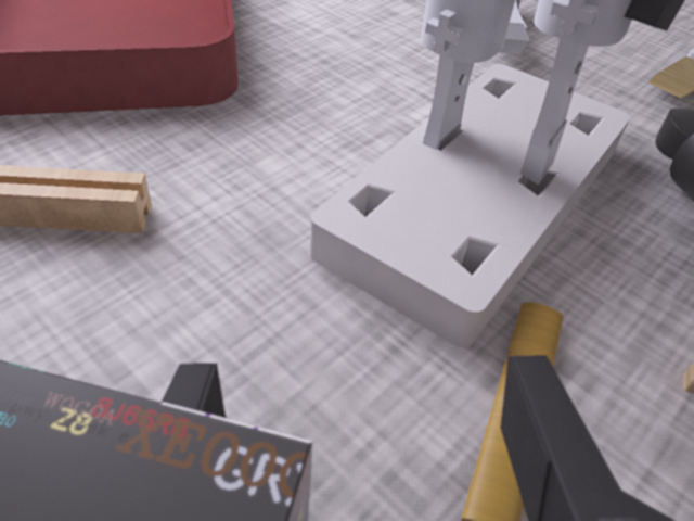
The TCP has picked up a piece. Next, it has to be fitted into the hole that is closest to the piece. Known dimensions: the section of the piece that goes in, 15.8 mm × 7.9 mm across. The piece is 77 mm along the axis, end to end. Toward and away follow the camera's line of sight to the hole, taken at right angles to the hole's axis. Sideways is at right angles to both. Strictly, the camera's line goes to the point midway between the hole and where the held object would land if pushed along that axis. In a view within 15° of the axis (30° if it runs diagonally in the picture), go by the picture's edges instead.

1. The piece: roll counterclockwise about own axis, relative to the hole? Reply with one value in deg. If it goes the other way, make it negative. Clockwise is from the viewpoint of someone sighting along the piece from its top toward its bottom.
+4
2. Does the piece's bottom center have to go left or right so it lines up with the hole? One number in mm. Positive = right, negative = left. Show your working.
Bottom at (535, 170), hole at (537, 179)
Gap along the axis ≈ 2.6 mm
Pushed straight in, it lands at (533, 176)
Its miss has a component of 4.1 px left
Scale that way ≈ 2.79 px/mm
Offset = 4.1 / 2.79 = 1.5 mm
=> +1.5
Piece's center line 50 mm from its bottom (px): (576, 39)
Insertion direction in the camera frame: [-0.07, 0.69, 0.72]
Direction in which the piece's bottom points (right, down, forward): [-0.03, 0.71, 0.71]
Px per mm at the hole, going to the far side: 1.6
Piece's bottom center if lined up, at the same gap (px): (539, 173)
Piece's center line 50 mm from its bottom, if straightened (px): (582, 41)
